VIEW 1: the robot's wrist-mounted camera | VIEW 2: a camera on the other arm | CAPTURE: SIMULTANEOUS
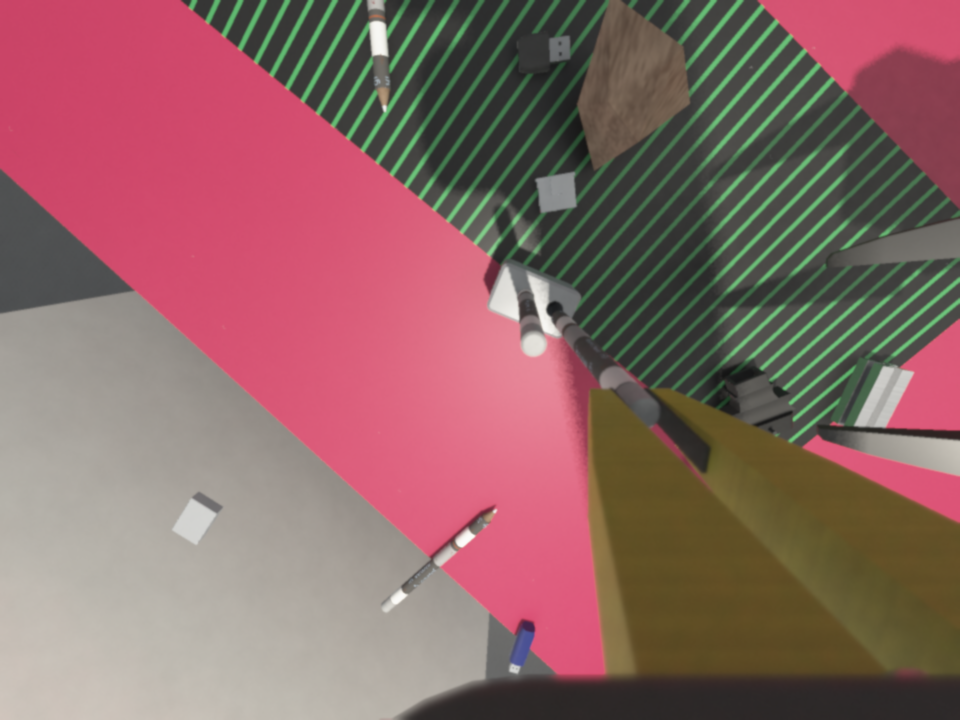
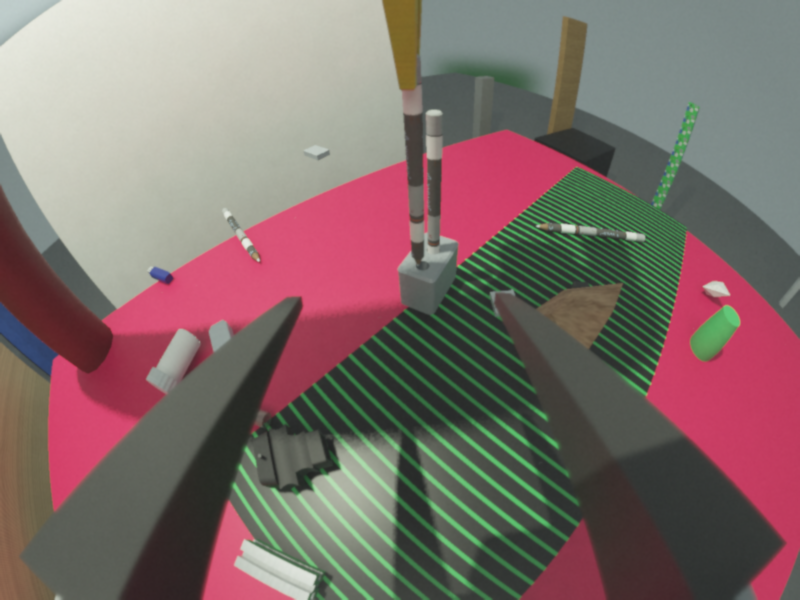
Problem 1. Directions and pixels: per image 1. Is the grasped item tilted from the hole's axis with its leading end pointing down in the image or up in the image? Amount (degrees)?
0 deg

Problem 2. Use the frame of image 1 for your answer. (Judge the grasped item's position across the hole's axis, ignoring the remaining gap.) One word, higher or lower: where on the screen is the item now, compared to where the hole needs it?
lower

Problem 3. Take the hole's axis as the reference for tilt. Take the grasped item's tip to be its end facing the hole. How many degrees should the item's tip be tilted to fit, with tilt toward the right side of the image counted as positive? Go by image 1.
4°

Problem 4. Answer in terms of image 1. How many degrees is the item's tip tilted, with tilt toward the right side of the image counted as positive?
-4°
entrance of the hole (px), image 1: (554, 309)
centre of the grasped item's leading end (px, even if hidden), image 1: (555, 314)
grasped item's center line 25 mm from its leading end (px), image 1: (563, 323)
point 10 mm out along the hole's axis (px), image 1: (556, 312)
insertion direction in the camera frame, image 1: [0.07, -0.30, 0.95]
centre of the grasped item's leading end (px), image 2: (418, 265)
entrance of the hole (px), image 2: (422, 265)
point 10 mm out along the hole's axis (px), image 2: (422, 255)
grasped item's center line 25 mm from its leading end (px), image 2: (417, 242)
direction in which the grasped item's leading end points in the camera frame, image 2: [0.06, 0.57, 0.82]
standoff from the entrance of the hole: 0 mm
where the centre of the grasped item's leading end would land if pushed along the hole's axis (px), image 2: (418, 266)
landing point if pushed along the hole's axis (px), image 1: (555, 314)
